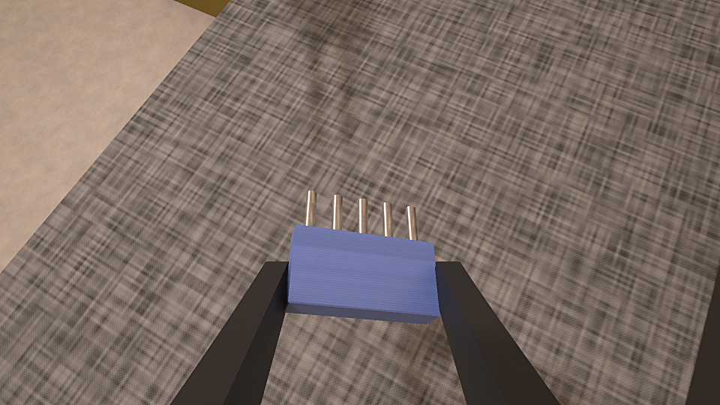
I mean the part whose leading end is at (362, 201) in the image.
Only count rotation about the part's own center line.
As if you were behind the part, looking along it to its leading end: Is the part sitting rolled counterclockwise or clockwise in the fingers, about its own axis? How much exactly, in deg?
clockwise, 16.1 deg
